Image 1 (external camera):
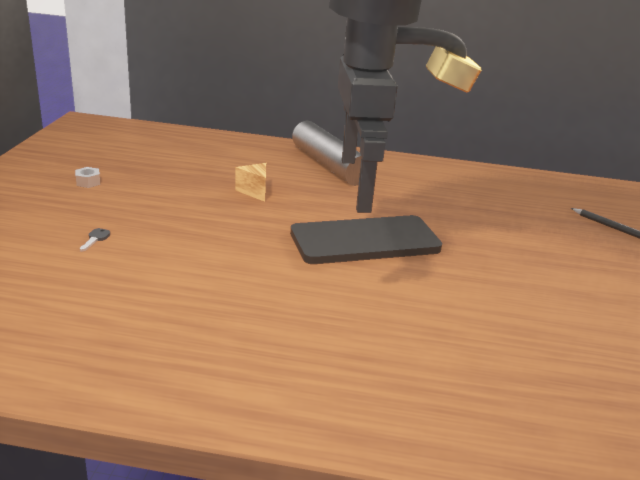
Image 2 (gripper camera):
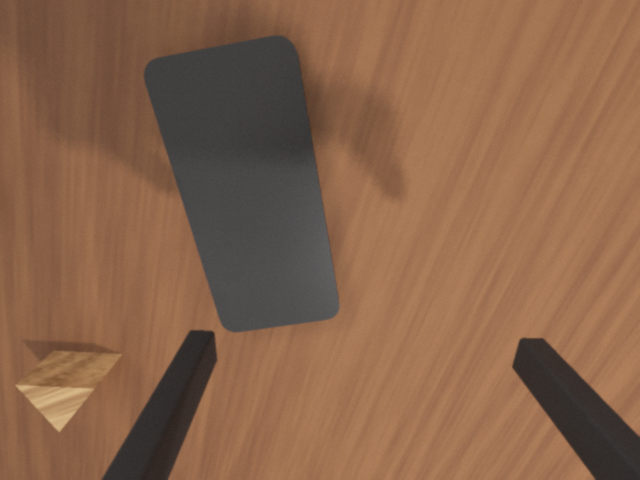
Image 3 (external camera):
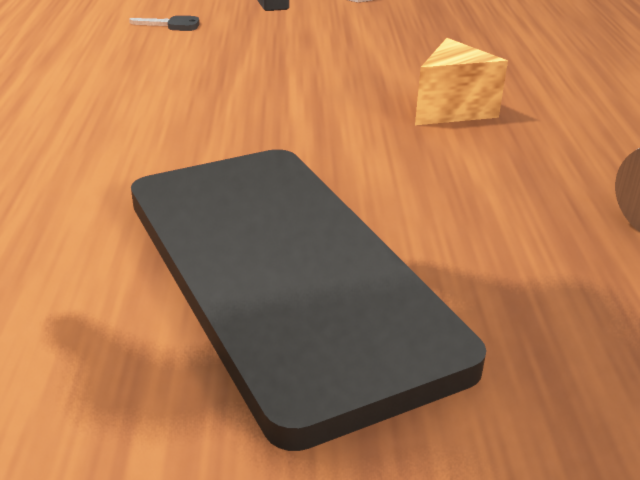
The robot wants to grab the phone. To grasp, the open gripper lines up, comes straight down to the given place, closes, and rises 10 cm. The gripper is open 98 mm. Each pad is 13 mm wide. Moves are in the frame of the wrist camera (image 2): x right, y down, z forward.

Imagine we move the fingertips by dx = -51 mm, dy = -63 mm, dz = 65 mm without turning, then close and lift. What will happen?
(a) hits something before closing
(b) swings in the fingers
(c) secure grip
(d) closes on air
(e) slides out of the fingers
c
